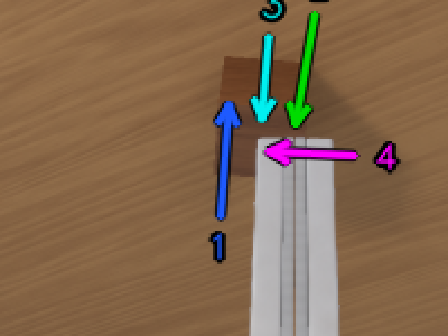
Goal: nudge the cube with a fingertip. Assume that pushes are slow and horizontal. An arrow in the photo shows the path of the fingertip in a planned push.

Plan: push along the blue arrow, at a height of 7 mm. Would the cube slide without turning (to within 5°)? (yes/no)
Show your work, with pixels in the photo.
The push goes from (220, 216) to (228, 105).
In the photo, it goes mostly up.
The center of mass is at (261, 117). Projected to the push's height, it's at (262, 106).
The push's line passes left of the center of mass.
Pushing up, left of the center of mass, turns it clockwise.
Answer: no
